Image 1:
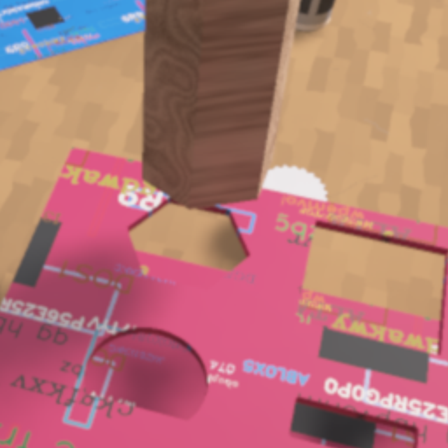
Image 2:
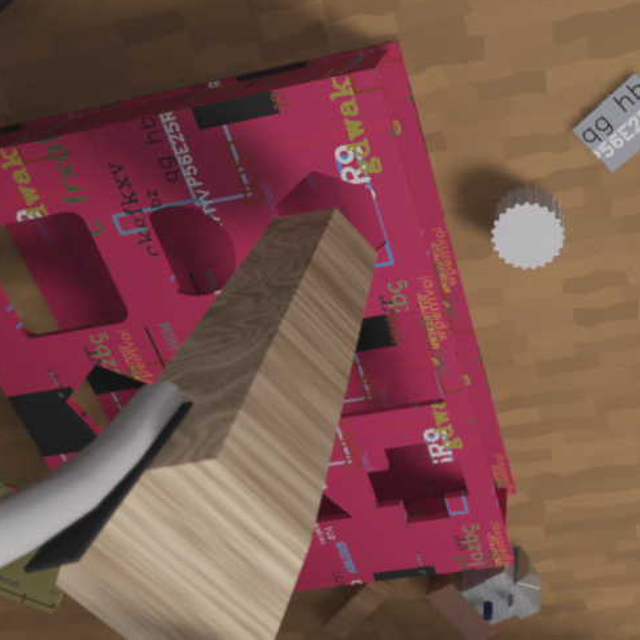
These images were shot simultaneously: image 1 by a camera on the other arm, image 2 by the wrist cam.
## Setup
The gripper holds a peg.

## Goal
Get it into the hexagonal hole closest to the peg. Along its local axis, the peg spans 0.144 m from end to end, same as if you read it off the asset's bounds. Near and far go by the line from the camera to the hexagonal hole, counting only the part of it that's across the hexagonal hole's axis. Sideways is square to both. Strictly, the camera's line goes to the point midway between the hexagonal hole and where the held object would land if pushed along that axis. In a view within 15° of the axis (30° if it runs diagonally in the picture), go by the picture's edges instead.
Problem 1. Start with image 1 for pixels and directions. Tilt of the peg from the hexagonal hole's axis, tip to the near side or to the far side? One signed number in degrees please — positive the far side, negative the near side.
-8
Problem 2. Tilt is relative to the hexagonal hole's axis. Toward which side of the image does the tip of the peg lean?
Right
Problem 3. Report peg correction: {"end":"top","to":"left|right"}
{"end":"top","to":"right"}
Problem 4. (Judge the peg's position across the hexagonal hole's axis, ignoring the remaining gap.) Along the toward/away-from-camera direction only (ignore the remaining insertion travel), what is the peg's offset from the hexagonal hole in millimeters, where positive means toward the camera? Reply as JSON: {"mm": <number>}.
{"mm": -1.9}
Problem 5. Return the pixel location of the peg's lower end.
(207, 170)
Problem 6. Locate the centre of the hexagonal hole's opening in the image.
(188, 241)
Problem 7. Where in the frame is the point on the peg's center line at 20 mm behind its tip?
(213, 106)
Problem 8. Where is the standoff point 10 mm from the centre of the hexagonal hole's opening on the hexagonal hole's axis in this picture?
(192, 219)
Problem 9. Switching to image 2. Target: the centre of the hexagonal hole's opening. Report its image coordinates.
(330, 225)
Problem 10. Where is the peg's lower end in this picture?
(317, 263)
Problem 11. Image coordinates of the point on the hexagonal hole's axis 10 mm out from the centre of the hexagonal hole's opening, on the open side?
(323, 236)
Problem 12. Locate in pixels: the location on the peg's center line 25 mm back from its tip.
(305, 290)
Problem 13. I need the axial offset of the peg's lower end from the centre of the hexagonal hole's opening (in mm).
28.9
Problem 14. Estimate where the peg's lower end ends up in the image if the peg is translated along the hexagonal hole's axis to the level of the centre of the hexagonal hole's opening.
(336, 227)
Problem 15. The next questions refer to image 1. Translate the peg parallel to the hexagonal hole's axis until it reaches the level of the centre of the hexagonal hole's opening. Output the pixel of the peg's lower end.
(194, 237)
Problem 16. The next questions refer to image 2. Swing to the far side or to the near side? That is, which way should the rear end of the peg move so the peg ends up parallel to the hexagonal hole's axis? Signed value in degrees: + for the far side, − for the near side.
9
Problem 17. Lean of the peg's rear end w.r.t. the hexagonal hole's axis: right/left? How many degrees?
2° right
